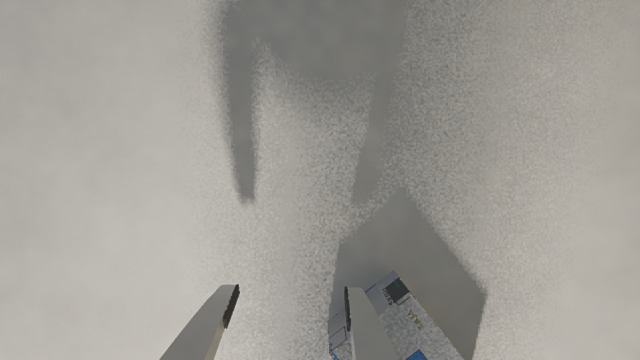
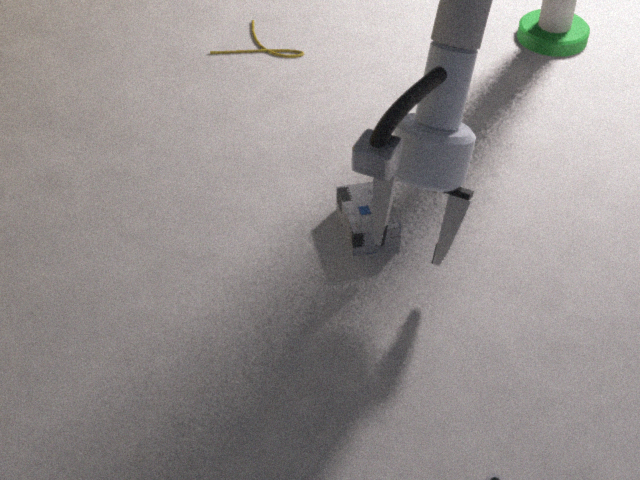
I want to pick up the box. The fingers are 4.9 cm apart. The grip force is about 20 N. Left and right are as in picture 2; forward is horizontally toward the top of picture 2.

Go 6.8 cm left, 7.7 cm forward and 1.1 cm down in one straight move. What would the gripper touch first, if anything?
The box
